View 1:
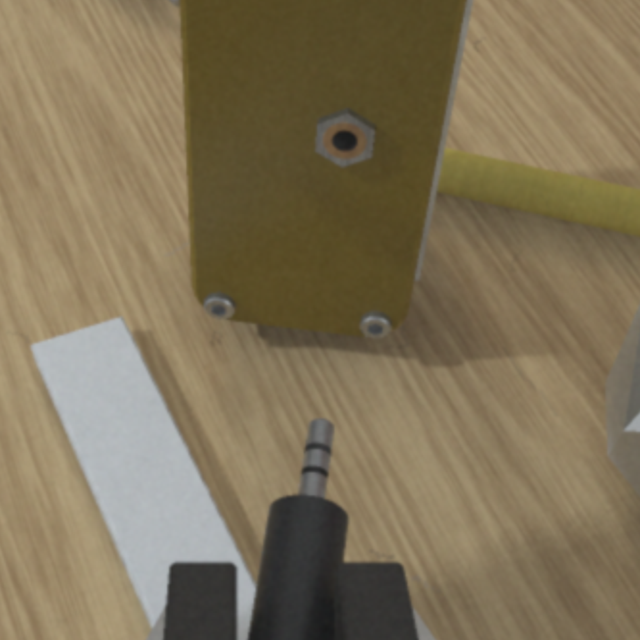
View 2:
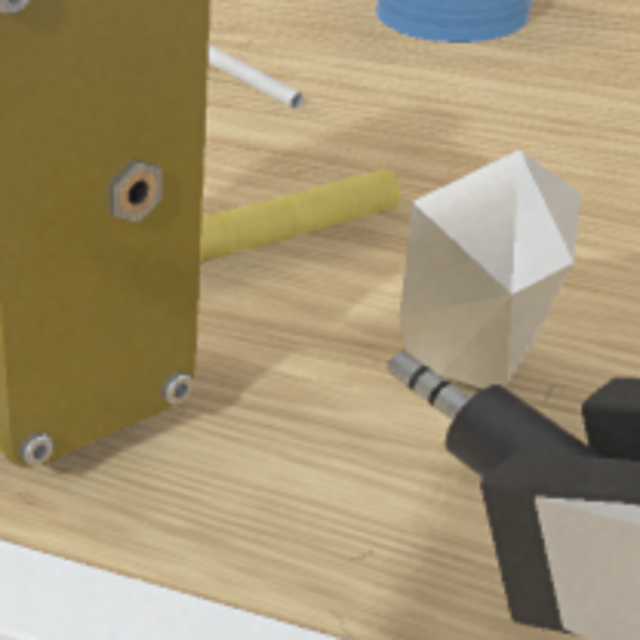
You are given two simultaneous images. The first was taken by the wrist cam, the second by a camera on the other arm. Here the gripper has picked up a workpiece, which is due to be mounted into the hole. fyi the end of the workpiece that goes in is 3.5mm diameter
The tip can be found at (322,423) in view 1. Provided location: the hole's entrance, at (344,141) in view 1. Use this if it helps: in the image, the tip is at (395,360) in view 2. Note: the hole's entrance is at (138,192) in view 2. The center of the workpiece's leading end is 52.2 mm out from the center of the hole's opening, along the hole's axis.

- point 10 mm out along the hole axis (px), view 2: (178,218)
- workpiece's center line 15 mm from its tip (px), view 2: (482,424)
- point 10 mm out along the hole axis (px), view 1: (337,185)
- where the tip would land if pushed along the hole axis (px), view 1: (361,156)
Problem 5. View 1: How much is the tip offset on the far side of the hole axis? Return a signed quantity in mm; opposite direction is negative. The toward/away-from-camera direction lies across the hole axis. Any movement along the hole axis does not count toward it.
3
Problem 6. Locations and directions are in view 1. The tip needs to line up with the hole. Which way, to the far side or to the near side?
near side
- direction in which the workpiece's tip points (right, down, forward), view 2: [-0.53, -0.58, 0.62]
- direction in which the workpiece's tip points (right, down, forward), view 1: [0.15, -0.87, 0.47]
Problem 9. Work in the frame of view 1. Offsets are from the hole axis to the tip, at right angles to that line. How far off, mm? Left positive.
-3 mm
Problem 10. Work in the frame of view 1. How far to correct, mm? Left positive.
3 mm
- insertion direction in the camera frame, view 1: [0.15, -0.84, 0.52]
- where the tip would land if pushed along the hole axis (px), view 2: (152,202)
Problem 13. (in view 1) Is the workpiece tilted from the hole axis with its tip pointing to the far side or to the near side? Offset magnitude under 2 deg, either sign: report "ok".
near side
